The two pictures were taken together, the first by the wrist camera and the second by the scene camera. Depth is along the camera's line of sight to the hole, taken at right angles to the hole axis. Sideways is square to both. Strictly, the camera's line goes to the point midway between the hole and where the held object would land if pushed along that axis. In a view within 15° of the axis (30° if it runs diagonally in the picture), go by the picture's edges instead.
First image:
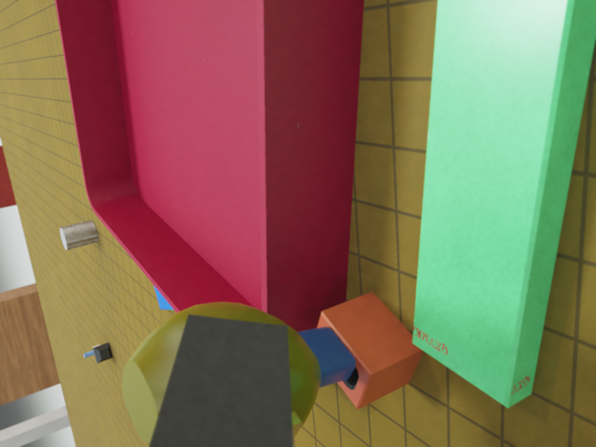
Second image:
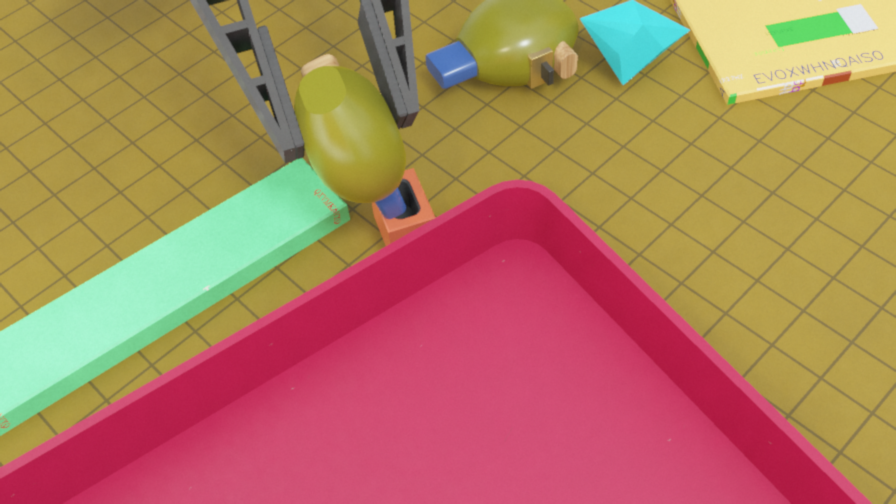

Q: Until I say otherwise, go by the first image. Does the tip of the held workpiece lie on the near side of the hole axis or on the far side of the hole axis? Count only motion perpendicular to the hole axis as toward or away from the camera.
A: near side
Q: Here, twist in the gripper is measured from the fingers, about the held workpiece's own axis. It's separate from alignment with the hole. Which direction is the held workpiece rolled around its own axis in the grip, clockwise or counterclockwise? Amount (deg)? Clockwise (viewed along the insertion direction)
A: 0.0 deg
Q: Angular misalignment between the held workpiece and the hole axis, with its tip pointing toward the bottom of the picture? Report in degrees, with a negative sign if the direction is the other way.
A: 7.1
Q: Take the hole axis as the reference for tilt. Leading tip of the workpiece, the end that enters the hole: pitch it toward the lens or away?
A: Toward the lens
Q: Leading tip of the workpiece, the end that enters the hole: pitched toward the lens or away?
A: Away
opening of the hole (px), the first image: (338, 360)
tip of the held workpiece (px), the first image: (336, 352)
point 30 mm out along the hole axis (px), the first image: (217, 415)
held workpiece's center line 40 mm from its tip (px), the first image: (171, 393)
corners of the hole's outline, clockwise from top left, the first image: (325, 330), (358, 372), (351, 390), (319, 349)
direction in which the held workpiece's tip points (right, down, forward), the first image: [0.77, -0.03, 0.64]
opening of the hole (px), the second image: (401, 198)
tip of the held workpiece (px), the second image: (390, 200)
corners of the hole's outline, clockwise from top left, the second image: (382, 185), (405, 178), (420, 212), (396, 219)
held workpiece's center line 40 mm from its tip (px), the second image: (332, 106)
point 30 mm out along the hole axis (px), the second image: (389, 118)
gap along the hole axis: 0.9 mm
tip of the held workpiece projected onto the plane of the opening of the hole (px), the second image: (390, 202)
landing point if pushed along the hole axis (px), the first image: (340, 350)
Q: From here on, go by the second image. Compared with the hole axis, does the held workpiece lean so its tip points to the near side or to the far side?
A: far side
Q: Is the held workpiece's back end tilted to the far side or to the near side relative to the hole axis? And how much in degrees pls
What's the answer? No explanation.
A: near side, 3.2 deg
